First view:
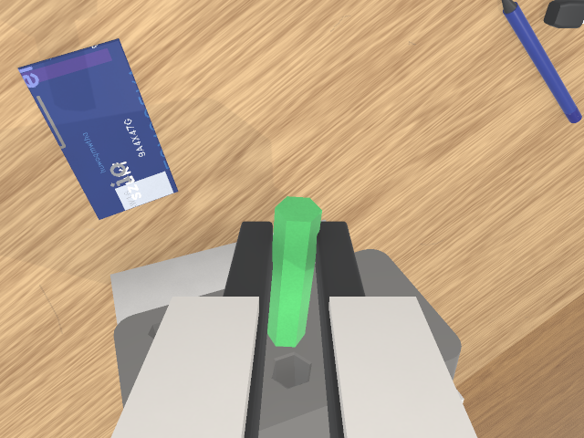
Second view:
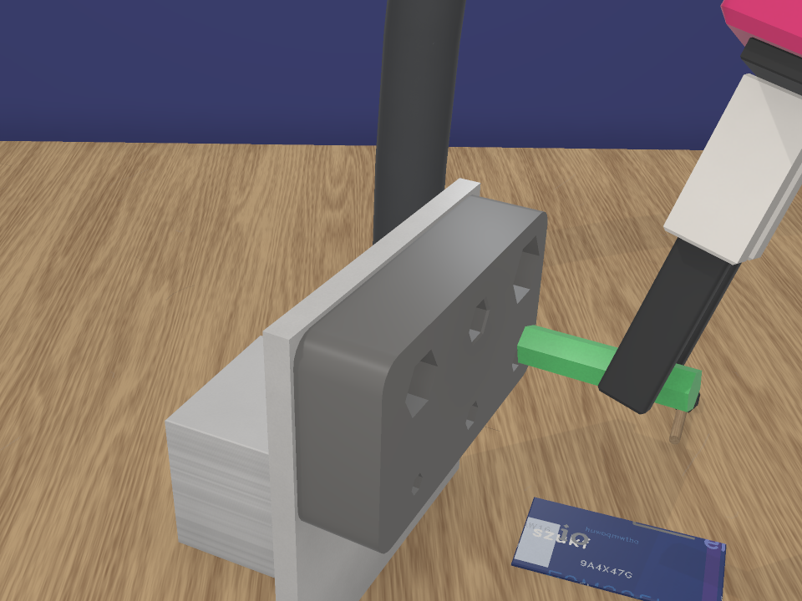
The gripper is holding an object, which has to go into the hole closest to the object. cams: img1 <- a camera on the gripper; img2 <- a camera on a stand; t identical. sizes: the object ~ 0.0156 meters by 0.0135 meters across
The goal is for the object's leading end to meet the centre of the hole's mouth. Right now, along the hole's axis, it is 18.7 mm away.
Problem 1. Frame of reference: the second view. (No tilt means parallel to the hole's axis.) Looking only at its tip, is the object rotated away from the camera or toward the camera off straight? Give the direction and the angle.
Away from the camera, 6°
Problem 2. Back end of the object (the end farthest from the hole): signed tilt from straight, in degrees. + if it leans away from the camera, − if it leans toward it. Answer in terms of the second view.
-6°
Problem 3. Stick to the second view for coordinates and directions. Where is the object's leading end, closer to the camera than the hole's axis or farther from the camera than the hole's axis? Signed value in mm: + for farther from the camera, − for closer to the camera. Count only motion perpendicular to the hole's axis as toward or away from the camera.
2.3
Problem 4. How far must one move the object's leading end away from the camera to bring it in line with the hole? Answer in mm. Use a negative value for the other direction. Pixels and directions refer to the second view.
-2.3
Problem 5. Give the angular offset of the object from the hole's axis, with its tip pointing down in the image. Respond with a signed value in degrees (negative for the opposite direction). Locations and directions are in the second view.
1
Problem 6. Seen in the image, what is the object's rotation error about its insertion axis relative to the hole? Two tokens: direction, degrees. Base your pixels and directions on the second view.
clockwise 22
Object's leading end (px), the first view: (285, 333)
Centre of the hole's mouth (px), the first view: (291, 369)
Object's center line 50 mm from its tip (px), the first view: (295, 238)
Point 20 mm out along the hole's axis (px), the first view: (289, 337)
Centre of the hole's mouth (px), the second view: (479, 321)
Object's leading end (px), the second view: (525, 343)
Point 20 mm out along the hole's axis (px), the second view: (530, 335)
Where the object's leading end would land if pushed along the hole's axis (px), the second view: (479, 329)
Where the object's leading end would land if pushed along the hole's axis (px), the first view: (287, 362)
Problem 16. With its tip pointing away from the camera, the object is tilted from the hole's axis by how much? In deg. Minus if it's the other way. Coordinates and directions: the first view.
2
